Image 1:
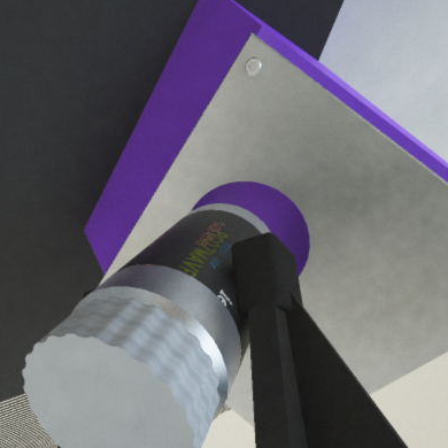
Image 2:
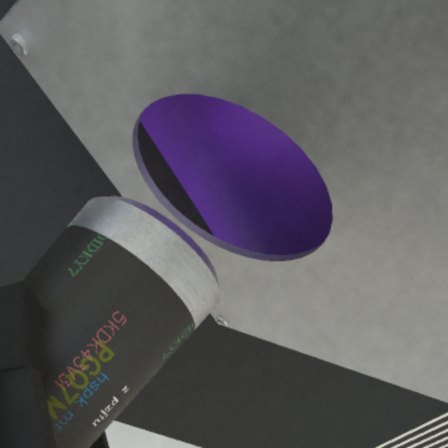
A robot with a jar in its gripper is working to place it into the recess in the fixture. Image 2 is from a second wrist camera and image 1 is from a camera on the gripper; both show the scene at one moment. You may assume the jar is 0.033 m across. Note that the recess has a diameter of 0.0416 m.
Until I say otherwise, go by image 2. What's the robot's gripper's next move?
It's lined up and straight, so push it straight in.
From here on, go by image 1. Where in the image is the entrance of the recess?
[241, 245]
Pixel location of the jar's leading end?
[222, 256]
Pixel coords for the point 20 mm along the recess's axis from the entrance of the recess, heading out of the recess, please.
[225, 269]
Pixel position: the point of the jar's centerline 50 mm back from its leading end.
[154, 347]
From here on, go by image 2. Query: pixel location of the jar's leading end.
[154, 248]
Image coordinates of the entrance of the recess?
[218, 188]
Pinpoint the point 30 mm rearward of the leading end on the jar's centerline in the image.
[57, 361]
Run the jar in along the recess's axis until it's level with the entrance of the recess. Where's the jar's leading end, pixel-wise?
[206, 188]
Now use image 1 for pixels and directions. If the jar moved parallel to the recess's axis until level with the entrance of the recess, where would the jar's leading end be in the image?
[235, 239]
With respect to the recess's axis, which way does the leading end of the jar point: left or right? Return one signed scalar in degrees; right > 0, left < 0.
0
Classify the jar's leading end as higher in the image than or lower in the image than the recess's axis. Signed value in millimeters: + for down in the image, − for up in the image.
-1.7
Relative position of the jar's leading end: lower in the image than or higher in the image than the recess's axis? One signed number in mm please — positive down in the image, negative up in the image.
-1.7
